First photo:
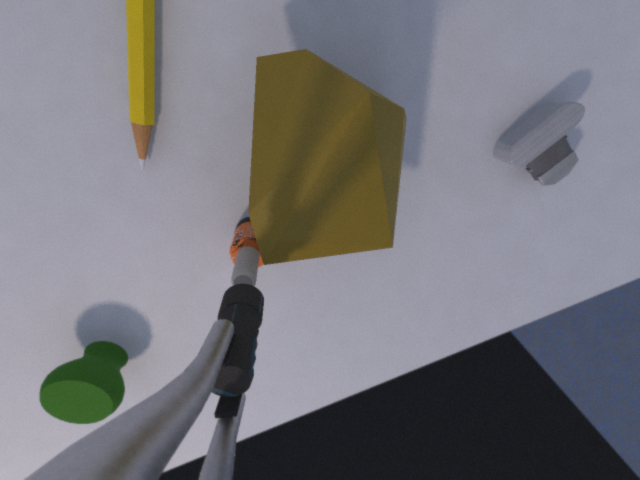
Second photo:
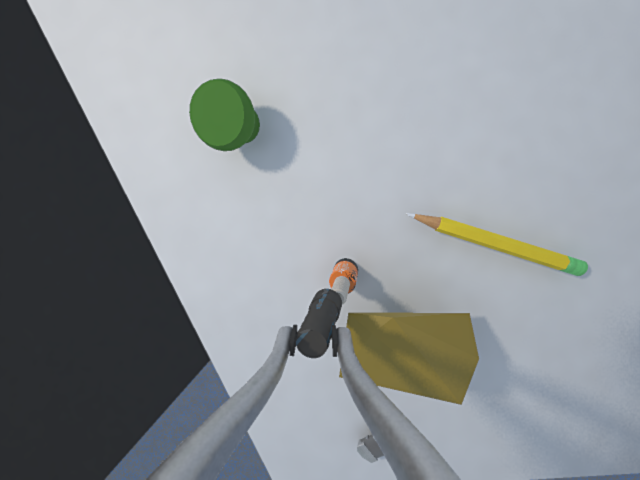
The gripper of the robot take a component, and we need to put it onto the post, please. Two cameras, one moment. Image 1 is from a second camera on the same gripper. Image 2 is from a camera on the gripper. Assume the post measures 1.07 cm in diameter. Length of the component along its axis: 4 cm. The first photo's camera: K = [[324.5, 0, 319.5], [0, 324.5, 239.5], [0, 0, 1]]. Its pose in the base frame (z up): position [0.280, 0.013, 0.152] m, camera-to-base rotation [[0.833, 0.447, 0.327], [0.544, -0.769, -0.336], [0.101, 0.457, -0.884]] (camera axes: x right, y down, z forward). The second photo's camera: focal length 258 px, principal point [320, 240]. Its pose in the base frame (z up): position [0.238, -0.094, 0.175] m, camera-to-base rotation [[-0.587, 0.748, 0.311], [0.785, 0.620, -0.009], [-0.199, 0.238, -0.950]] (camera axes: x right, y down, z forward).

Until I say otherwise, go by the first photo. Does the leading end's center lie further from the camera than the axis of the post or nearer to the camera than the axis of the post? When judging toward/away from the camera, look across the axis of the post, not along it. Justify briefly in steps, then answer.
The first photo: leading end at [243, 299], post at [243, 282]
The second photo: leading end at [327, 301], post at [337, 298]
Let g be the gap along the axis, d the offset away from the first photo's camera, and s the offset to the right in the first photo
s ≈ 1.5 mm
In the first photo it looks 7.0 mm out along the axis: 0.58 g + 0.82 d - 0.01 s = 7.0
In the second photo it looks -4.8 mm across the axis (right is positive): -1.0 d - 0.07 s = -4.8
Solving: g = 5.5 mm, d = 4.7 mm
Answer: further

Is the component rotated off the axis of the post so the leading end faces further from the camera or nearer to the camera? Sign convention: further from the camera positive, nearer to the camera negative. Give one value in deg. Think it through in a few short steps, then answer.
Leading end at [243, 299]
30 mm back along its center line: [233, 355]
If it were straight, that would be at [234, 355]
The difference has a component of 0.8 px further from the camera
At about 2.18 px/mm, that's 0.8 / 2.18 = 0.4 mm
Its rear end leans asin(0.4 / 30) = 1° that way, so its leading end points nearer to the camera
Answer: -1
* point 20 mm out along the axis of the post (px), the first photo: [237, 313]
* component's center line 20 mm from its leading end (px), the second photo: [320, 319]
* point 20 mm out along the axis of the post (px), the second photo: [332, 315]
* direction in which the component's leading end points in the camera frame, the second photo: [0.21, -0.22, 0.95]
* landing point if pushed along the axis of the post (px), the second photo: [329, 297]
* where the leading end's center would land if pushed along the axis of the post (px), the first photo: [245, 292]
